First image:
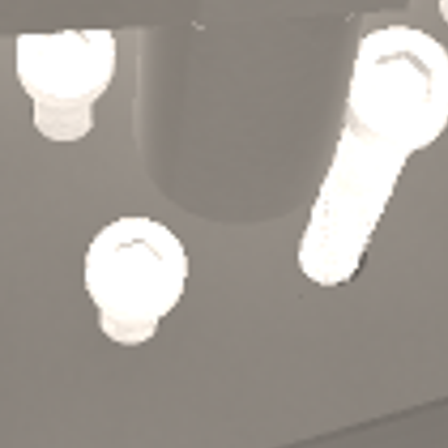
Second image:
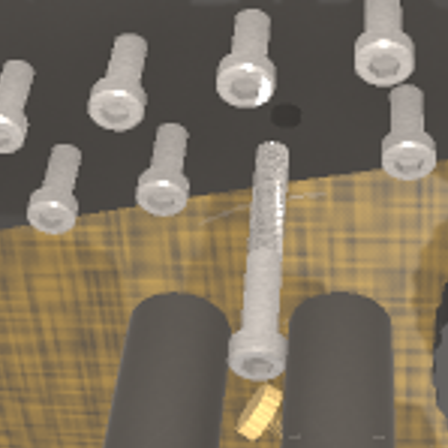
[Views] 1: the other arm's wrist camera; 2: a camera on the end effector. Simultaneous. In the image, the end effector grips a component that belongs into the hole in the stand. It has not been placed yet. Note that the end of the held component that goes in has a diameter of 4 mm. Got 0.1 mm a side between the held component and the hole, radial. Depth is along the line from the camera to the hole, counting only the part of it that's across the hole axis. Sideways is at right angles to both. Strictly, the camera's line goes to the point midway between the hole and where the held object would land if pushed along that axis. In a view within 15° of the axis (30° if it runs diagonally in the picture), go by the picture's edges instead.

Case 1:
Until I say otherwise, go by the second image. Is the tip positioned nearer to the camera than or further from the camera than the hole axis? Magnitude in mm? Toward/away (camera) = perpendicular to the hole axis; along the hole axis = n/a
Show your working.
The second image: tip at (272, 151), hole at (286, 116)
The first image: tip at (327, 256), hole at (337, 253)
Let g be the gap along the axis, d the offset away from the second image's camera, and s the offset to the right in the second image
s ≈ -1.3 mm
In the second image it looks 4.5 mm out along the axis: 0.69 g + 0.73 d + 0.01 s = 4.5
In the first image it looks -0.4 mm out along the axis: 0.33 g - 0.87 d + 0.37 s = -0.4
Solving: g = 4.7 mm, d = 1.7 mm
So: 1.7 mm further
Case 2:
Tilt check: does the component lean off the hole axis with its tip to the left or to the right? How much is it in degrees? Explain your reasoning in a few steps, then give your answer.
Tip at (272, 151)
30 mm back along its center line: (257, 359)
If it were straight, that would be at (257, 359)
The difference has a component of 0.0 px to the right
At about 9.64 px/mm, that's 0.0 / 9.64 = 0.0 mm
Its back end leans asin(0.0 / 30) = 0° that way
So: 0°
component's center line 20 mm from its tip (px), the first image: (372, 151)
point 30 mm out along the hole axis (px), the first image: (408, 89)
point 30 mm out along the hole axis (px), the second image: (272, 313)
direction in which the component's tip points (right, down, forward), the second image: [0.00, -0.83, 0.56]
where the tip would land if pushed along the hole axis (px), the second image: (275, 125)
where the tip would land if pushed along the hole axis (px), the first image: (319, 277)
